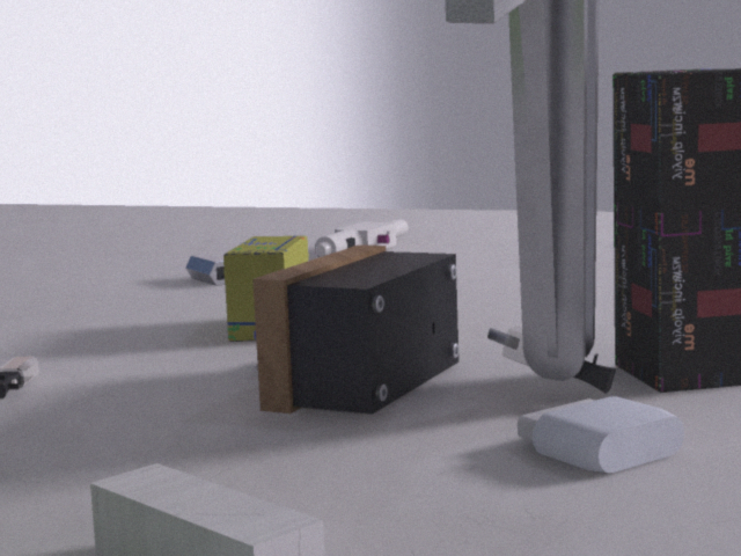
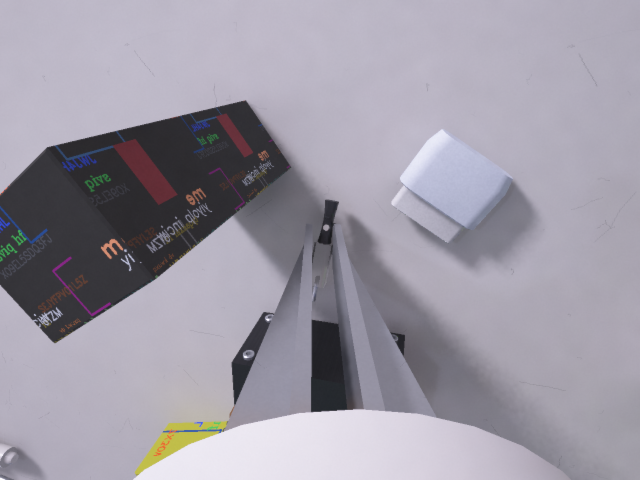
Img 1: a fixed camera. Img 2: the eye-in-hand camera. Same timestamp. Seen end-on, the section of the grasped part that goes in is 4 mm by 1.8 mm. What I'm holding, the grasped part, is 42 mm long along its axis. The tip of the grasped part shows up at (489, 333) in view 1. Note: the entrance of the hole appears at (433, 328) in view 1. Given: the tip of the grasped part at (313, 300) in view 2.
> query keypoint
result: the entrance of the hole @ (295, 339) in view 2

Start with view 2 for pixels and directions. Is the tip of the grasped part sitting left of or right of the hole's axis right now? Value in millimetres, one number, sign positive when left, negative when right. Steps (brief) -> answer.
Tip at (313, 300), hole at (295, 339)
Gap along the axis ≈ 22.8 mm
Pushed straight in, it lands at (312, 344)
Its miss has a component of 16.6 px right
Scale that way ≈ 2.25 px/mm
Offset = 16.6 / 2.25 = 7.4 mm
Answer: -7.4

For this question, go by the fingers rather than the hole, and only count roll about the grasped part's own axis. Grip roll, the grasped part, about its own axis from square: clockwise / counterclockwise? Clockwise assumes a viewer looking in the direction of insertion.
clockwise

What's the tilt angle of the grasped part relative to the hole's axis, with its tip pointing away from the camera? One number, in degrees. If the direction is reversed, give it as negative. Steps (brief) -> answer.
If it were straight, the grasped part would be seen about 58° from end-on
It's seen about 72° from end-on
Its back end leans 72 - 58 = 14° farther from the camera, so its tip points closer to the camera
Answer: -14

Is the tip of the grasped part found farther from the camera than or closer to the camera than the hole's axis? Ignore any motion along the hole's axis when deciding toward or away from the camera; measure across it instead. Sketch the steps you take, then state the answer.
View 2: tip at (313, 300), hole at (295, 339)
View 1: tip at (489, 333), hole at (433, 328)
Let g be the gap along the axis, d the offset away from view 2's camera, and s the offset to the right in view 2
s ≈ 7.4 mm
In view 2 it looks 15.9 mm out along the axis: 0.79 g + 0.61 d - 0.01 s = 15.9
In view 1 it looks 0.5 mm across the axis (down is positive): 0.89 d + 0.46 s = 0.5
Solving: g = 22.7 mm, d = -3.3 mm
Answer: closer

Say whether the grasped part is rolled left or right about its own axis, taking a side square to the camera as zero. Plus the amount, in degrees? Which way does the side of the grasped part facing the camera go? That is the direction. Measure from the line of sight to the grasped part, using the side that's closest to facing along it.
Hard to tell from this view: probably between 38° left and 4° right. A closer look or another angle would help.
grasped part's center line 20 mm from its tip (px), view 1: (545, 355)
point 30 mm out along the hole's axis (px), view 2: (296, 280)
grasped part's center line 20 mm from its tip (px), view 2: (322, 254)
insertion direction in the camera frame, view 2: [-0.03, 0.91, 0.41]
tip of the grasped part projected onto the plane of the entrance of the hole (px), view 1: (423, 328)
